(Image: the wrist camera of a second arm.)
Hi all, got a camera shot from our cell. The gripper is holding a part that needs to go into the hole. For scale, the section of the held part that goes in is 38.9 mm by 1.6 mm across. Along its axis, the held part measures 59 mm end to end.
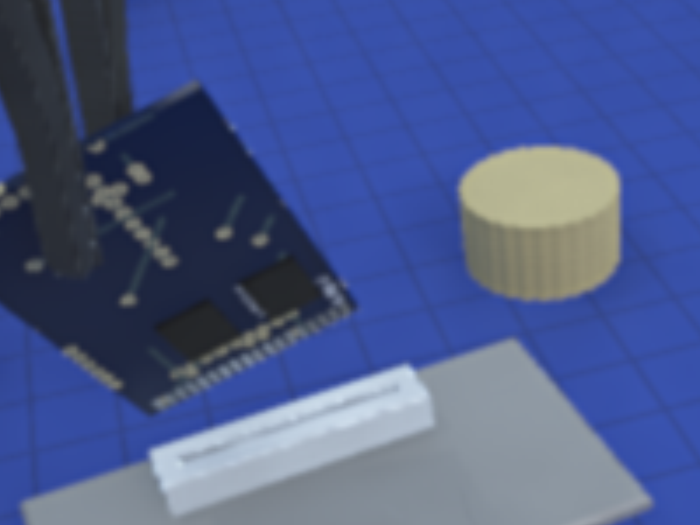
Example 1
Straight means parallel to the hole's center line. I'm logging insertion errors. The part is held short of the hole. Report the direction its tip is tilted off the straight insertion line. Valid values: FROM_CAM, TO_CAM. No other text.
FROM_CAM
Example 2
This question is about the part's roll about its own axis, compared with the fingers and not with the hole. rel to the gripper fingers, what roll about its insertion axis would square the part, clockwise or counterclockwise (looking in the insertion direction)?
clockwise
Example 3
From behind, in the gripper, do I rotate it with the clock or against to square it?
with
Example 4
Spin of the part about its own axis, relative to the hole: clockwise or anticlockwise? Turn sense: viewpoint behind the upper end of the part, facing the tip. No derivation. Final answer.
clockwise
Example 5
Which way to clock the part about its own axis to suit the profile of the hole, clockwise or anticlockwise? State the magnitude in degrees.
anticlockwise, 5 deg
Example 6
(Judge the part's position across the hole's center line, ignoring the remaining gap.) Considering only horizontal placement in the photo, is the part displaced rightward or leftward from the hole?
It's displaced leftward.
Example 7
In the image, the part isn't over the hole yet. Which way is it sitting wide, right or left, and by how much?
Left, 3.7 mm
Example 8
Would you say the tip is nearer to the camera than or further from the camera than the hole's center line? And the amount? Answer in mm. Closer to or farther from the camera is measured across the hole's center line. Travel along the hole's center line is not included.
nearer, 0.5 mm
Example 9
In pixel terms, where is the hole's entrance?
(291, 422)
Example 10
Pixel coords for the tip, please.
(253, 360)
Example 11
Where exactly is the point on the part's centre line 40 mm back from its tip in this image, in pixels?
(133, 238)
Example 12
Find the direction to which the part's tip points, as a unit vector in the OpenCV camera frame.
[0.19, 0.31, 0.93]
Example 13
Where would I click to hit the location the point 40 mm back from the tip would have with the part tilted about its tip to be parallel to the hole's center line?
(196, 135)
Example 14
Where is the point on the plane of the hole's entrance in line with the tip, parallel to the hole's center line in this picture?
(271, 428)
